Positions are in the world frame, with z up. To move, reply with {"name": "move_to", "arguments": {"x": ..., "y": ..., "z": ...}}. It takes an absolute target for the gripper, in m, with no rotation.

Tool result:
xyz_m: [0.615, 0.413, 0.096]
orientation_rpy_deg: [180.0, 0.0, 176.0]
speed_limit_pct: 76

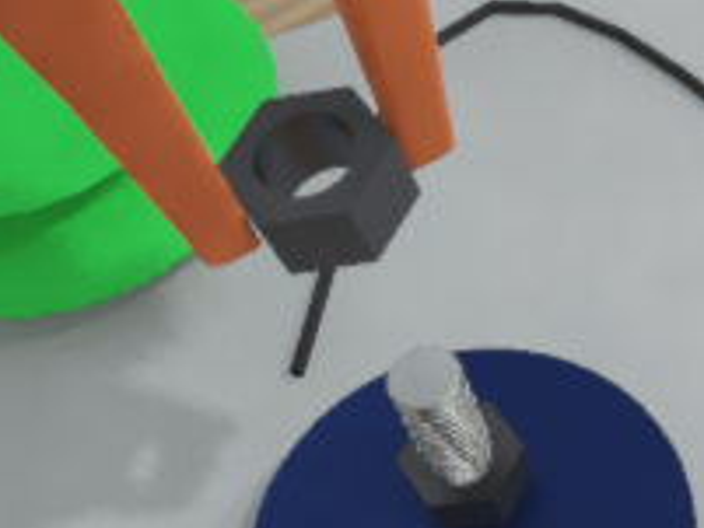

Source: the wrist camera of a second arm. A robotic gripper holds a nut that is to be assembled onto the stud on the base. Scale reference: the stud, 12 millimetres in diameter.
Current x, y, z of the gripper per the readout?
[0.615, 0.413, 0.096]
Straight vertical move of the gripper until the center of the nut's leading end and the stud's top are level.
{"name": "move_to", "arguments": {"x": 0.615, "y": 0.413, "z": 0.053}}
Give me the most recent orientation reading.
[180.0, 0.0, 176.0]
